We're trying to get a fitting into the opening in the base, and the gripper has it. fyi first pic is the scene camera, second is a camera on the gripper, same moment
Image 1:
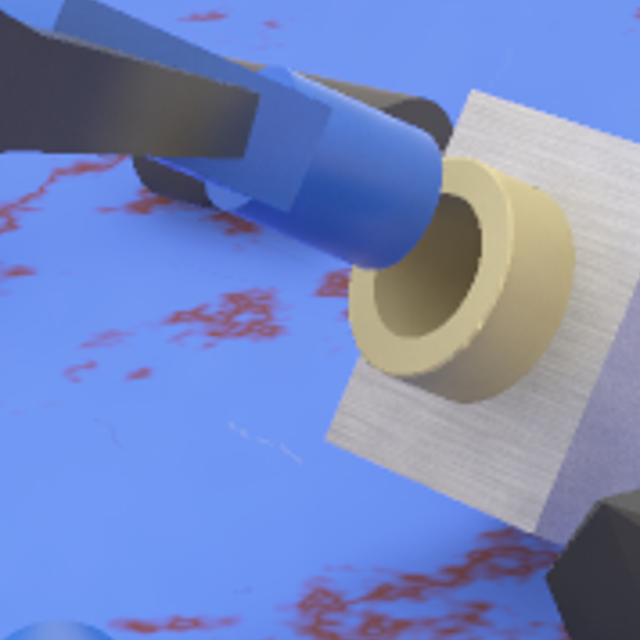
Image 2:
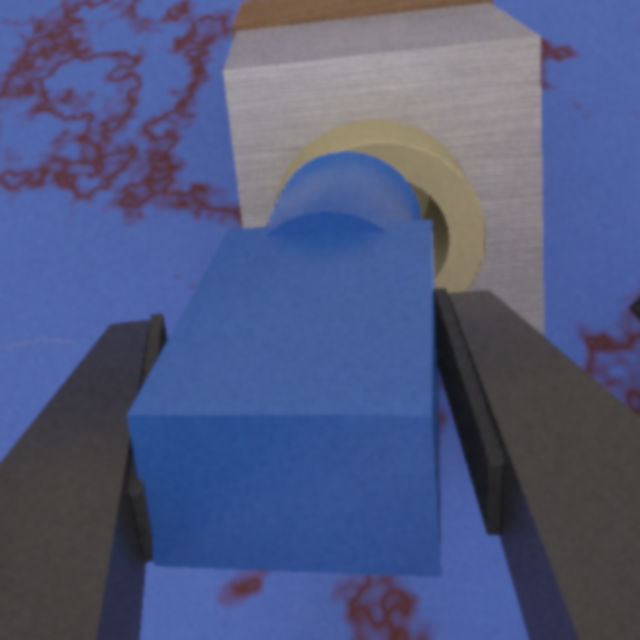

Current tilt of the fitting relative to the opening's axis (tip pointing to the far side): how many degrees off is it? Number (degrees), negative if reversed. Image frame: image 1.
-8
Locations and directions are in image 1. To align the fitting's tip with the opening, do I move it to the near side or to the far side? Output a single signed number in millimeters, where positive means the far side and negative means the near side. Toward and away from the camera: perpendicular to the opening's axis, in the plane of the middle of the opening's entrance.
-4.6
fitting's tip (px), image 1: (398, 202)
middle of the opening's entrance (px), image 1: (427, 265)
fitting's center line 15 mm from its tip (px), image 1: (307, 162)
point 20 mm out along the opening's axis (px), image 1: (317, 218)
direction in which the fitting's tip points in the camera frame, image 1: [0.75, 0.34, 0.57]
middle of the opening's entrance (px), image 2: (379, 243)
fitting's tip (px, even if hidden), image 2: (348, 218)
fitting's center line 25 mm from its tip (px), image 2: (330, 295)
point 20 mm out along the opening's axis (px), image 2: (393, 302)
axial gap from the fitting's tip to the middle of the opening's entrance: 5.3 mm
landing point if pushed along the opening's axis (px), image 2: (346, 205)
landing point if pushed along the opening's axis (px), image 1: (426, 214)
